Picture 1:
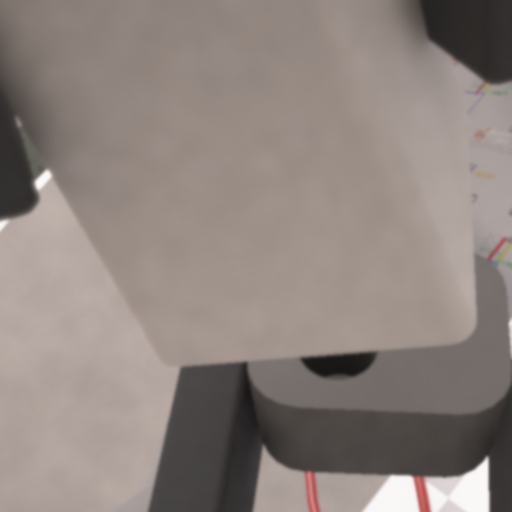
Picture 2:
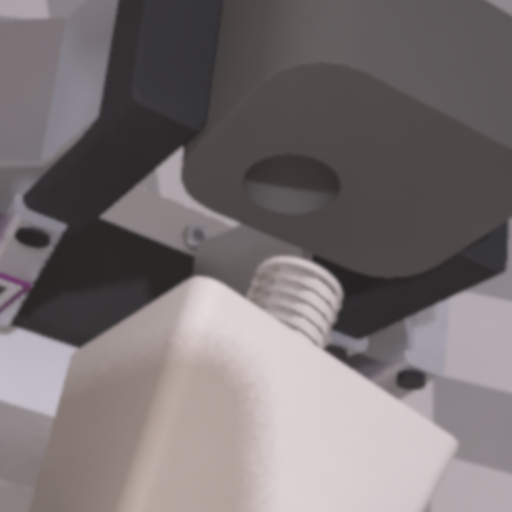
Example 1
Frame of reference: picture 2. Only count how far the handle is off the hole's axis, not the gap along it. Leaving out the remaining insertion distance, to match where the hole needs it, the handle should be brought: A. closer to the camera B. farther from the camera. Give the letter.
A
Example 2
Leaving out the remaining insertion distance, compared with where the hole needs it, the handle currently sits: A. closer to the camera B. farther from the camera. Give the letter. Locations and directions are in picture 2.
B
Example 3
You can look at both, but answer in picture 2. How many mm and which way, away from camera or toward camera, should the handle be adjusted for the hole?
1 mm toward the camera.
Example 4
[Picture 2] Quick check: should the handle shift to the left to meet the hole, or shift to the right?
It should shift to the left.
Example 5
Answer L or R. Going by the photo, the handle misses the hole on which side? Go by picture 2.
R
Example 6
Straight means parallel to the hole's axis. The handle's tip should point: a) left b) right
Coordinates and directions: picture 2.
a
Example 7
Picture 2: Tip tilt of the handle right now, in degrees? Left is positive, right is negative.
-16°
